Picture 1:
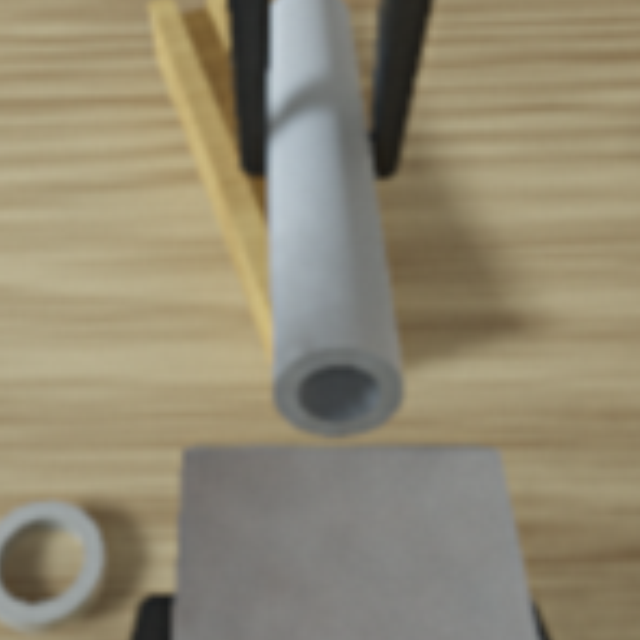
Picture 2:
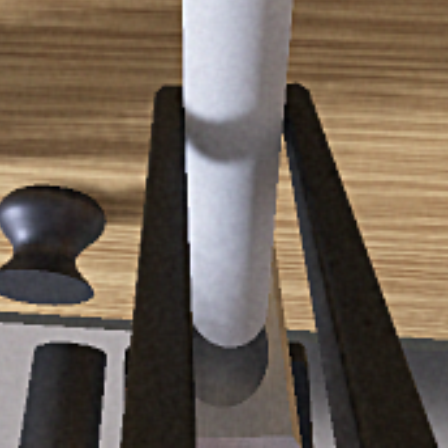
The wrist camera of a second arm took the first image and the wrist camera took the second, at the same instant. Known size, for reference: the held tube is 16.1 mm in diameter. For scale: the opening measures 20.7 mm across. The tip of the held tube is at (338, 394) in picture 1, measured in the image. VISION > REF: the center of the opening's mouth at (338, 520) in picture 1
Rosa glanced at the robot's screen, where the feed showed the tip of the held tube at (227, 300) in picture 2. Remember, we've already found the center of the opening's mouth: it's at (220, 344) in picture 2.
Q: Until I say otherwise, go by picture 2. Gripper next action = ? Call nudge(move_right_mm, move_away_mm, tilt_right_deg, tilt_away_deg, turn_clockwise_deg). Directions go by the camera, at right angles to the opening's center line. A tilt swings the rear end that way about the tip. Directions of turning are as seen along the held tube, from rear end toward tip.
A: nudge(-1.1, -1.7, 0, -7, 0)
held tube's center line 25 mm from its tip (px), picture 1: (328, 262)
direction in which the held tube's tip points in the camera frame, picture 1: [-0.01, 0.59, -0.81]
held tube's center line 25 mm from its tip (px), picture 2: (229, 222)
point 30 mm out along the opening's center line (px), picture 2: (221, 282)
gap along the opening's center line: 17.9 mm
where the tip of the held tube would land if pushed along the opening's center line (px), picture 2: (225, 335)
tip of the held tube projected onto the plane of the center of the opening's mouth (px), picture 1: (349, 527)
